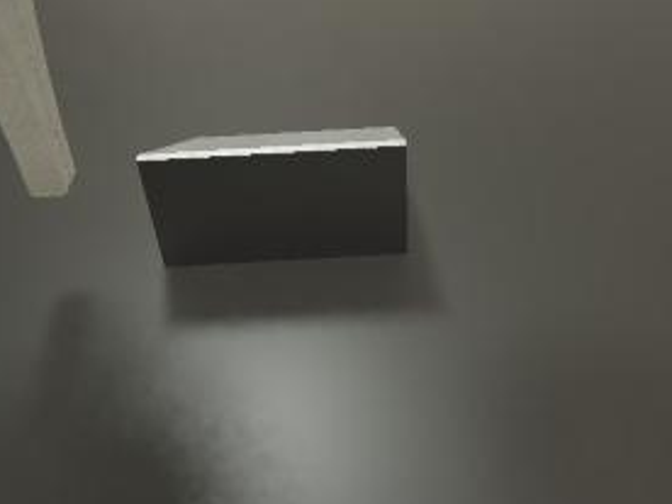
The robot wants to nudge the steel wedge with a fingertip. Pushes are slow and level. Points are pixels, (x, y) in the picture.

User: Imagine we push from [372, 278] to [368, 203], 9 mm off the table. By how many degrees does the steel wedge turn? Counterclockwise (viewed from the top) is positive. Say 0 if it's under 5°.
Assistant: 16
